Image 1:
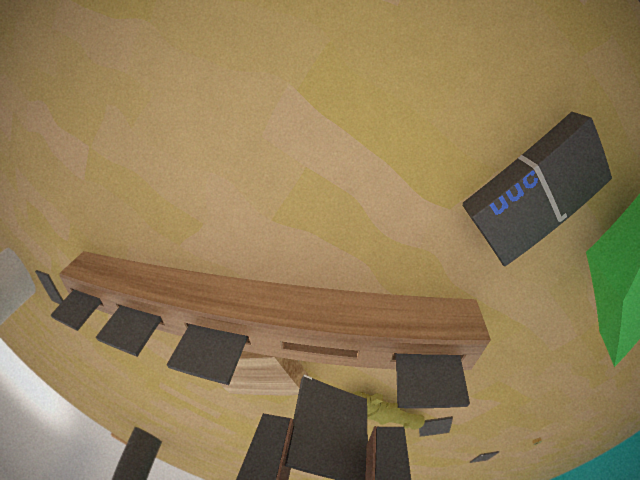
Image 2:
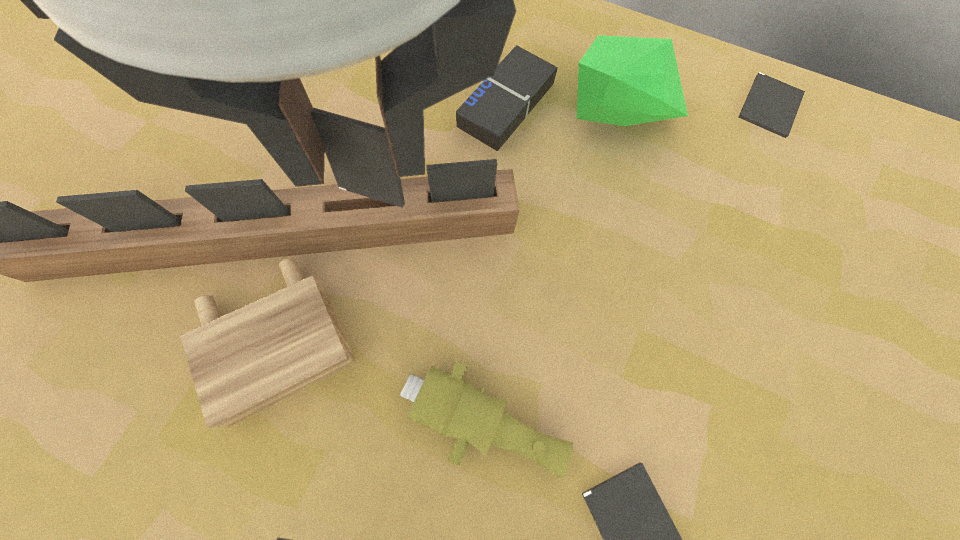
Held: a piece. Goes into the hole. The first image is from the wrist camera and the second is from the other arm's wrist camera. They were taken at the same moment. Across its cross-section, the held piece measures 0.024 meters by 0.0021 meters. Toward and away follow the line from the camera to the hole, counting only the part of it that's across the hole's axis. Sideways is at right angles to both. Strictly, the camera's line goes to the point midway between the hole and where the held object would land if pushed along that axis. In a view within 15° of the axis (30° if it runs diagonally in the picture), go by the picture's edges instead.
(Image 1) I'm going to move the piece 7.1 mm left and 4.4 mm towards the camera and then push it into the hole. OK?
Not yet. Swing the piece's rear end 10° away from the camera, pivoting on its leading end. Roll it 26° counterclockwise, as seen from its rear end. Then make that move, and slide it straight in.

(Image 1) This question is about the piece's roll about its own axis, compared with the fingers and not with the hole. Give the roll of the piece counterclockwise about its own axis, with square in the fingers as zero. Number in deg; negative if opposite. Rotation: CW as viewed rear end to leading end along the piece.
-27
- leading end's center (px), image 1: [335, 388]
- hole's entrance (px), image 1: [319, 351]
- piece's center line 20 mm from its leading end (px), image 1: [331, 440]
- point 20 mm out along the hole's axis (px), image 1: [310, 401]
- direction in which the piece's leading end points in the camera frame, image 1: [0.09, -0.37, 0.92]
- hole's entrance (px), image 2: [359, 203]
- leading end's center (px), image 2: [371, 196]
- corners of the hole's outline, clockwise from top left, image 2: [324, 201], [394, 194], [395, 205], [323, 211]
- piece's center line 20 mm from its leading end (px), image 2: [359, 152]
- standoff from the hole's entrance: 11.8 mm
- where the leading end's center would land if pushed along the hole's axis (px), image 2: [378, 212]
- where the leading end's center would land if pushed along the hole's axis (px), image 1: [338, 360]

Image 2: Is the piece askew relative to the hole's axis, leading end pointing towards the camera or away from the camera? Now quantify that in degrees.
8° towards

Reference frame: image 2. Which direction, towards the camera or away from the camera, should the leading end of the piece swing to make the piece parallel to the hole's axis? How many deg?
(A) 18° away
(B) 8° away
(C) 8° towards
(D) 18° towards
B

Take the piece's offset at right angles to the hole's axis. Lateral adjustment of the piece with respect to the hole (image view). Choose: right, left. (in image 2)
Left

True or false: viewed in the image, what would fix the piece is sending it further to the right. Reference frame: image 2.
False
